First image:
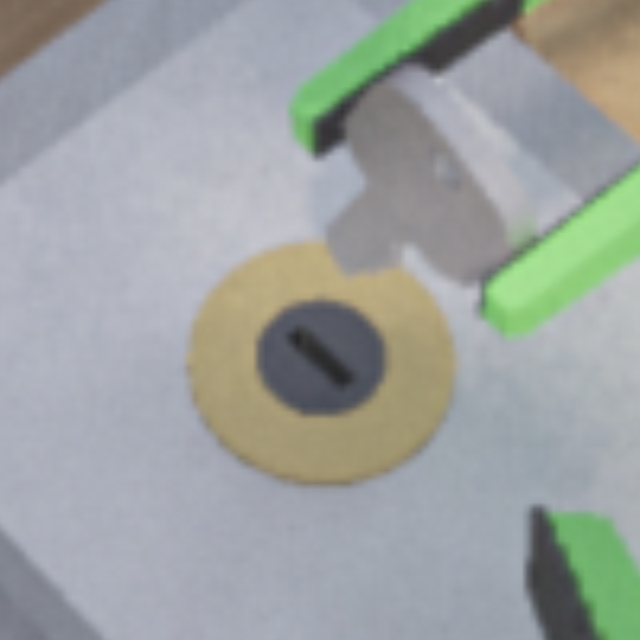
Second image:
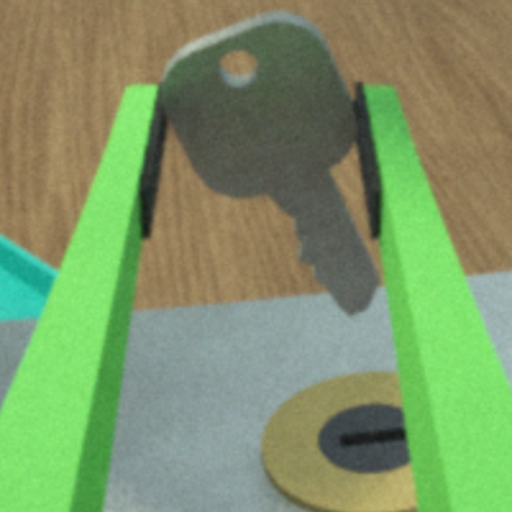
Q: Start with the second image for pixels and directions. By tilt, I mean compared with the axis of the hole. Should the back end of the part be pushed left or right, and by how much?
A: Right, 19°
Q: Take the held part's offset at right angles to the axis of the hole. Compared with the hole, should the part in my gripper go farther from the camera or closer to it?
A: It should go farther from the camera.
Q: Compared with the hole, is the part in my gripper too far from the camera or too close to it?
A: It's too close to the camera.
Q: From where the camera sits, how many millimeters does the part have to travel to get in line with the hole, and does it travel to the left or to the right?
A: 1 mm, to the right
